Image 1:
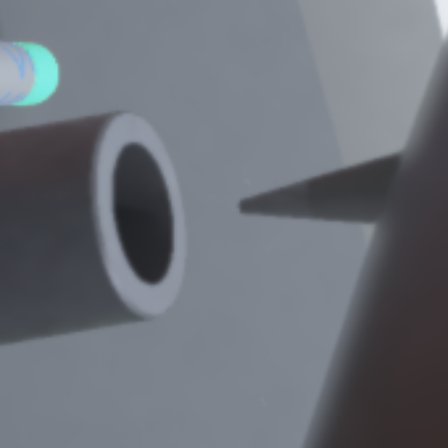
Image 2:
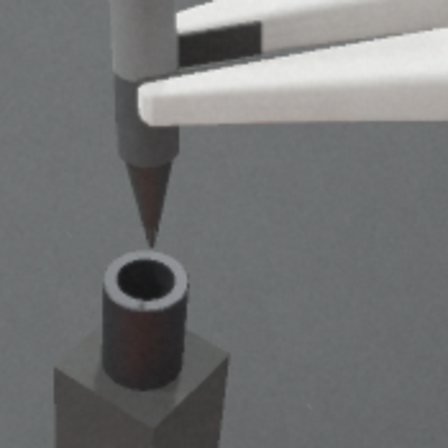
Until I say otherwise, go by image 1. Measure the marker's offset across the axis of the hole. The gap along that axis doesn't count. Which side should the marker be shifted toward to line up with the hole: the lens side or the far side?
the far side

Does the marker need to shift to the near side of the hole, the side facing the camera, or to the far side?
far

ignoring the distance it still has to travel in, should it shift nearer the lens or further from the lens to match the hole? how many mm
further from the lens, 1.1 mm

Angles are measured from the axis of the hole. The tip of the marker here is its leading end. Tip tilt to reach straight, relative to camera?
4° away from the camera.

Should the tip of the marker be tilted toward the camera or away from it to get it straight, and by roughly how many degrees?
Away from the camera, 4°

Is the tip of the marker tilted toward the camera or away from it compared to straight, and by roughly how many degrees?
Toward the camera, 4°

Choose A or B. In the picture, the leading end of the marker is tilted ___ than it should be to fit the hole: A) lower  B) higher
B

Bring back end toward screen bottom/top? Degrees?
Toward screen top, 4°

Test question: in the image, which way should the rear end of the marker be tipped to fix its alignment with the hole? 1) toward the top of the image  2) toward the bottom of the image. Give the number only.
1

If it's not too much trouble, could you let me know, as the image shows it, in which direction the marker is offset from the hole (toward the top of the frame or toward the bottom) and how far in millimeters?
Toward the bottom of the frame, 1.1 mm

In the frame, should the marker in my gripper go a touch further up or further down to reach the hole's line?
up

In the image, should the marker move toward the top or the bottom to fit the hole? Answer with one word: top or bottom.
top
